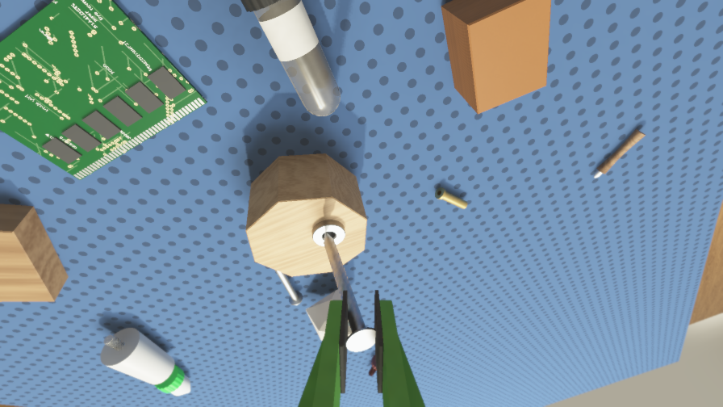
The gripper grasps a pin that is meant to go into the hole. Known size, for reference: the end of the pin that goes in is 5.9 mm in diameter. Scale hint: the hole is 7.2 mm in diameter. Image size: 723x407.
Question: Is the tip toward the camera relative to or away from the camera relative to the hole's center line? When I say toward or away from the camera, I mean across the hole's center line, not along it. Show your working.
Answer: Tip at (325, 232), hole at (329, 236)
Gap along the axis ≈ 0.3 mm
Pushed straight in, it lands at (325, 232)
Its miss has a component of 4.6 px toward the camera
Scale that way ≈ 1.16 px/mm
Offset = 4.6 / 1.16 = 4.0 mm
Answer: Toward

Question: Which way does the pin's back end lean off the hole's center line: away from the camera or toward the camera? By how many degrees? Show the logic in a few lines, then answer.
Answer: Tip at (325, 232)
50 mm back along its center line: (348, 300)
If it were straight, that would be at (335, 315)
The difference has a component of 9.9 px toward the camera
At about 1.12 px/mm, that's 9.9 / 1.12 = 8.8 mm
Its back end leans asin(8.8 / 50) = 10° that way, so its tip points away from the camera
Answer: Toward, 10 degrees

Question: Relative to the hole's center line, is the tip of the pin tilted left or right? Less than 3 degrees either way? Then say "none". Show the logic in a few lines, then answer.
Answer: Tip at (325, 232)
50 mm back along its center line: (348, 300)
If it were straight, that would be at (335, 315)
The difference has a component of 14.6 px right
At about 2.26 px/mm, that's 14.6 / 2.26 = 6.5 mm
Its back end leans asin(6.5 / 50) = 7° that way, so its tip points left
Answer: Left

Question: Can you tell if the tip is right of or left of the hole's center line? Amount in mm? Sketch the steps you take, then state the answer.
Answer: Tip at (325, 232), hole at (329, 236)
Gap along the axis ≈ 0.3 mm
Pushed straight in, it lands at (325, 232)
Its miss has a component of 2.9 px left
Scale that way ≈ 1.77 px/mm
Offset = 2.9 / 1.77 = 1.6 mm
Answer: Left, 1.6 mm
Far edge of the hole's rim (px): (329, 240)
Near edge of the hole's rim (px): (328, 232)
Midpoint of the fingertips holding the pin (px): (361, 311)
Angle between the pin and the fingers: 21 degrees
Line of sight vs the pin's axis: 39 degrees
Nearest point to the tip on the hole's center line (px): (329, 236)
